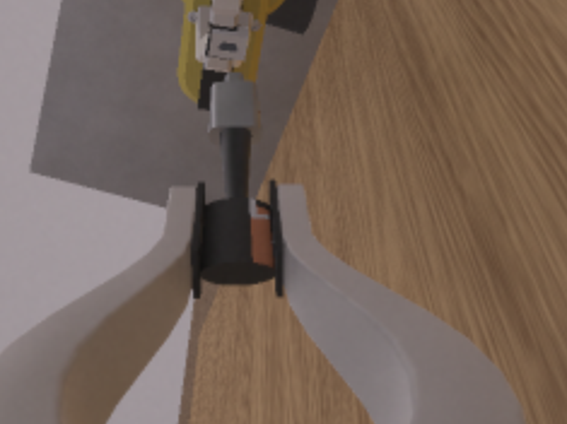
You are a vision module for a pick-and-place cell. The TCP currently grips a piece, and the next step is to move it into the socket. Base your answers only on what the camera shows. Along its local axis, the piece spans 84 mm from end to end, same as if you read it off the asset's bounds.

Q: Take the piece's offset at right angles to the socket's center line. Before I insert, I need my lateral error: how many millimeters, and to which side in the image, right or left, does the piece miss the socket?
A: 2 mm, right
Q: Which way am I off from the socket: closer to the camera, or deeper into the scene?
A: Deeper into the scene.
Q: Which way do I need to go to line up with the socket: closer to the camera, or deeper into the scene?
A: Closer to the camera.
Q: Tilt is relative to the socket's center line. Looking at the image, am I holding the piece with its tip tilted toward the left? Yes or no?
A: Yes
